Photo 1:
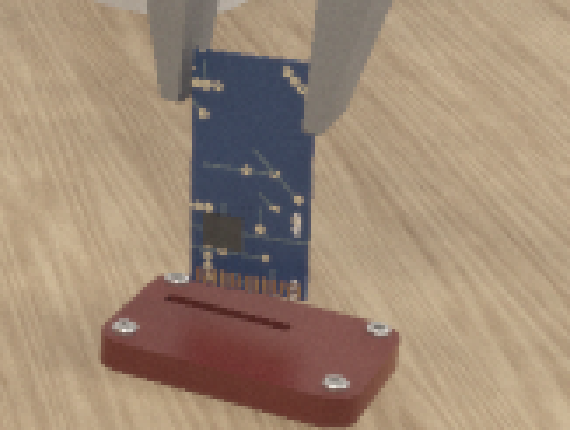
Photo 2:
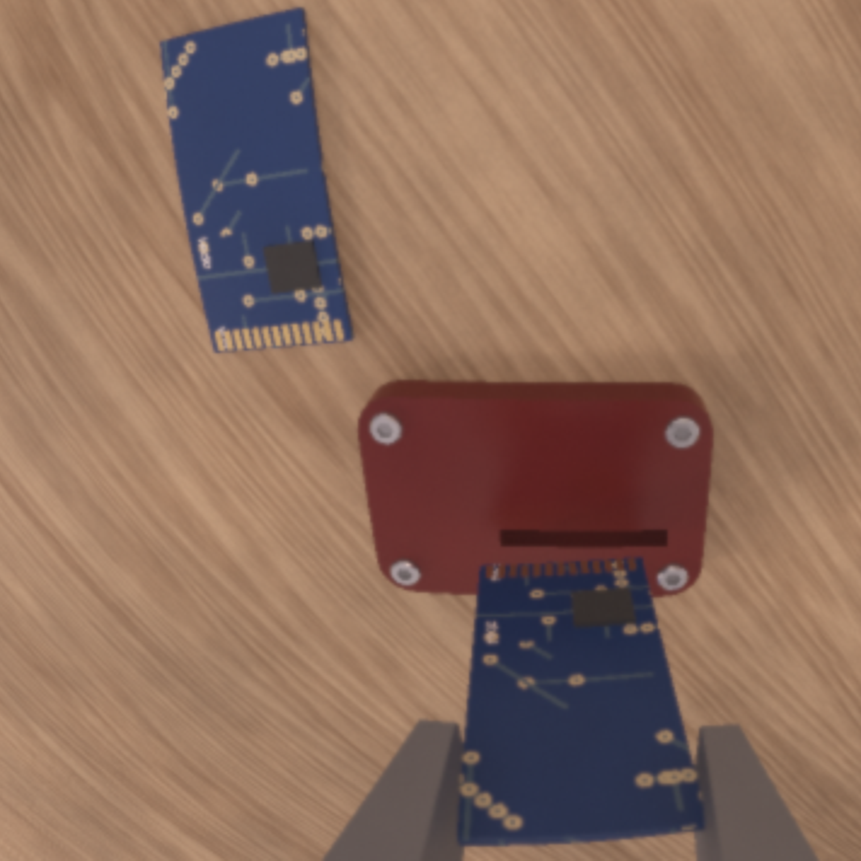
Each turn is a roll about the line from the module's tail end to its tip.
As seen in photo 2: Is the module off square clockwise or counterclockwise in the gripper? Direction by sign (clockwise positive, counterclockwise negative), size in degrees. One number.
-1
